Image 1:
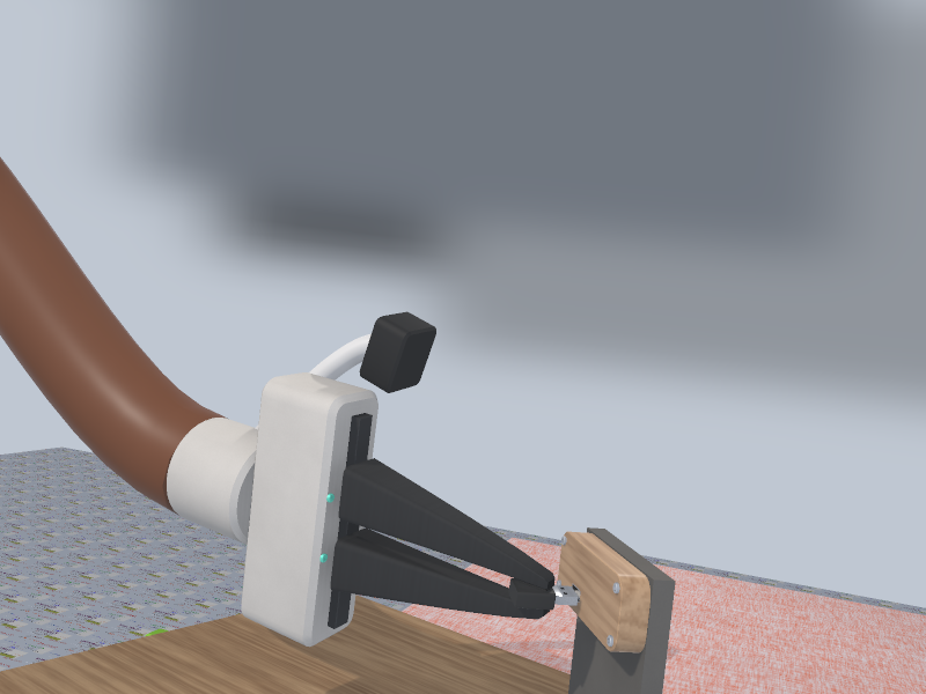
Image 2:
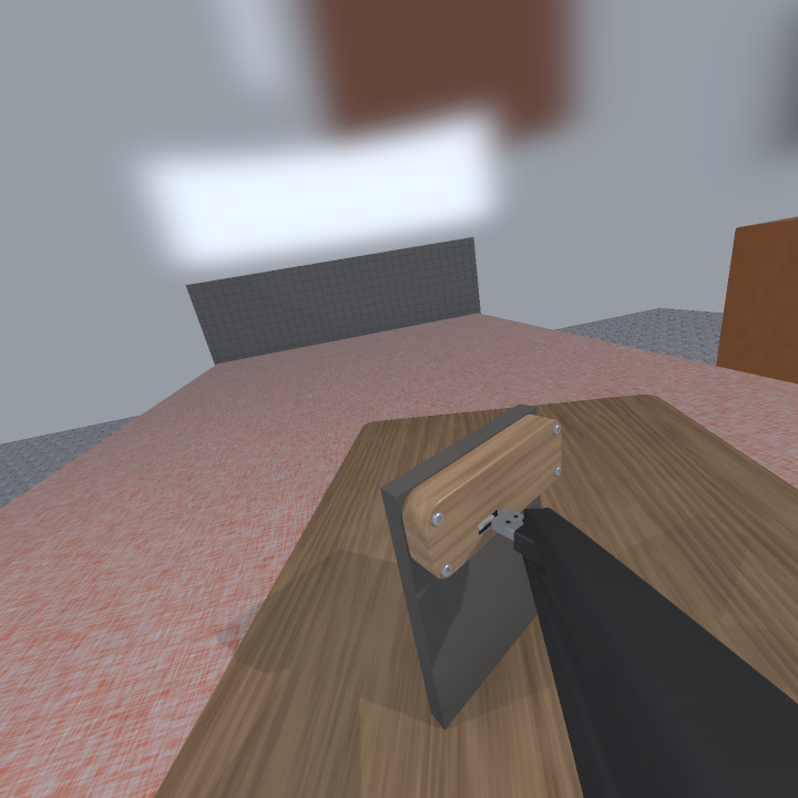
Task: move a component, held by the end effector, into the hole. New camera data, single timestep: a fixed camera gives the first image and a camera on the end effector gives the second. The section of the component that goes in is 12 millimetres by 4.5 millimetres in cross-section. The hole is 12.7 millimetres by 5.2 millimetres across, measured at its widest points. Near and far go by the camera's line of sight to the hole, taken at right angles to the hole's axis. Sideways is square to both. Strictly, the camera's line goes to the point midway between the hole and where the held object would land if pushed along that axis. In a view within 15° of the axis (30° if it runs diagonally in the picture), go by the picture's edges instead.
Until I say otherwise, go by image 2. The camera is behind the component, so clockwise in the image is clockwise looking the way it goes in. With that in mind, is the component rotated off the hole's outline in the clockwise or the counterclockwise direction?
It's rotated off in the clockwise direction.

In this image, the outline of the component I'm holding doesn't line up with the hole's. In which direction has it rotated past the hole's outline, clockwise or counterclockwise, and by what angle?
Clockwise, 8°.

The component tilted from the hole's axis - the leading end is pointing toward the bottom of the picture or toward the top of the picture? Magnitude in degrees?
0°

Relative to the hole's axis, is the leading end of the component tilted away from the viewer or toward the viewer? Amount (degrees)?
0°

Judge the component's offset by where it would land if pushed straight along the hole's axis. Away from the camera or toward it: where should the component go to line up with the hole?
Toward it

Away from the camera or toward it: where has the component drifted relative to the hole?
Away from it
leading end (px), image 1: [574, 595]
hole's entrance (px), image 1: [575, 592]
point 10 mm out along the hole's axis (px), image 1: [556, 591]
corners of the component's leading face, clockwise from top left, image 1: [571, 586], [578, 597], [577, 605], [570, 594]
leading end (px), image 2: [499, 518]
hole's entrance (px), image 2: [488, 522]
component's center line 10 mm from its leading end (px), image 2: [521, 528]
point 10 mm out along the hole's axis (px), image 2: [509, 533]
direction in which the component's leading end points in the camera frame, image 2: [-0.64, -0.17, 0.75]
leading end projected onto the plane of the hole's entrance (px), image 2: [495, 516]
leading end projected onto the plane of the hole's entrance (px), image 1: [578, 596]

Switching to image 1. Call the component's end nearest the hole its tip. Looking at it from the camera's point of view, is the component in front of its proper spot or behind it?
front

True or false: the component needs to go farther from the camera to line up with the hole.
True
